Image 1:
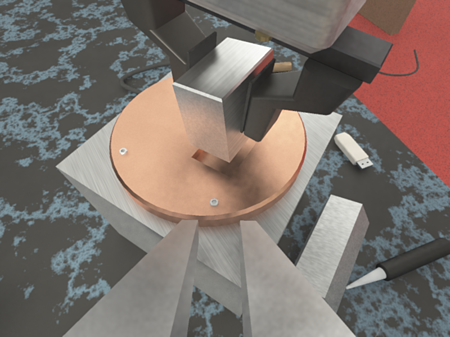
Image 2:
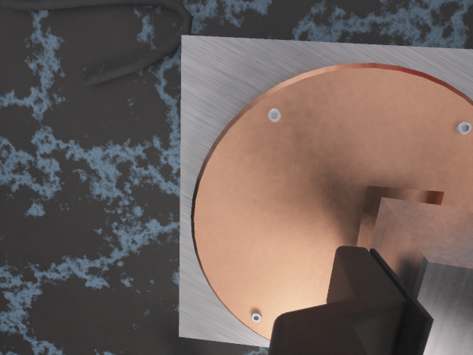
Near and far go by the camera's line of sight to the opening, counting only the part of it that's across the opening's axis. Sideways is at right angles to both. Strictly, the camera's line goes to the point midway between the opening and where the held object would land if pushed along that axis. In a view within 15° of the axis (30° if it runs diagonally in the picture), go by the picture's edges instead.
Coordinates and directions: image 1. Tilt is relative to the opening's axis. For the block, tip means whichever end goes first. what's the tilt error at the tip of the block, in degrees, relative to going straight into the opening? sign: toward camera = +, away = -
+2°
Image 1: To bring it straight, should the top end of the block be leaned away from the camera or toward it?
Lean it 2 degrees toward the camera.
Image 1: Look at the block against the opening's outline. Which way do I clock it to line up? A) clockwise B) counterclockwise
B
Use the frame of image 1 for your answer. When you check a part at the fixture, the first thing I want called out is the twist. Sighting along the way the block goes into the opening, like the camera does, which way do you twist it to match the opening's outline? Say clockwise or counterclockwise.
counterclockwise
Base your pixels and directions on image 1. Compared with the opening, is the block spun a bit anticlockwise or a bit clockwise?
clockwise
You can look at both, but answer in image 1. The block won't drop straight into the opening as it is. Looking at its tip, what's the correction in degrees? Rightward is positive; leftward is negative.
-5°
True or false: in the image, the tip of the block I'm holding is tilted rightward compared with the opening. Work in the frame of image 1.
True
